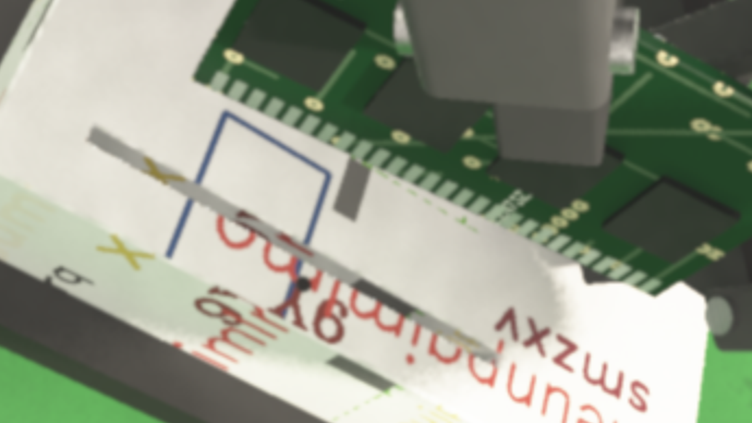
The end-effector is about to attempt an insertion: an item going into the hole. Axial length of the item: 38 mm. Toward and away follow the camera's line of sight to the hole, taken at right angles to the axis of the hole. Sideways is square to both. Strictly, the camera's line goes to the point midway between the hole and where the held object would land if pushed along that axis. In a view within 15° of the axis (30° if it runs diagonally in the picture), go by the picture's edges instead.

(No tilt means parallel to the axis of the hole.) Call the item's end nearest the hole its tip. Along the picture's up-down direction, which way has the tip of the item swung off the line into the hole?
Downward
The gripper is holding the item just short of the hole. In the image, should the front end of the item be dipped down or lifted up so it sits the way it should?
up
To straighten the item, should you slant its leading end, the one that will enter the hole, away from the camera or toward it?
toward
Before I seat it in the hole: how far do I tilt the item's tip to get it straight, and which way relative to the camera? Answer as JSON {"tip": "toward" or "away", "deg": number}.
{"tip": "toward", "deg": 10.1}
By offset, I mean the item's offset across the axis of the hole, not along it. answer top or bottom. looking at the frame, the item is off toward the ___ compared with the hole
bottom
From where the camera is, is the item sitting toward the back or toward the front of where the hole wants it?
back
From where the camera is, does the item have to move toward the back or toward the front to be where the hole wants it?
front
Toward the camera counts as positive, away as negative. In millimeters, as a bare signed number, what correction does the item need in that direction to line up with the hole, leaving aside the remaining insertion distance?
1.9
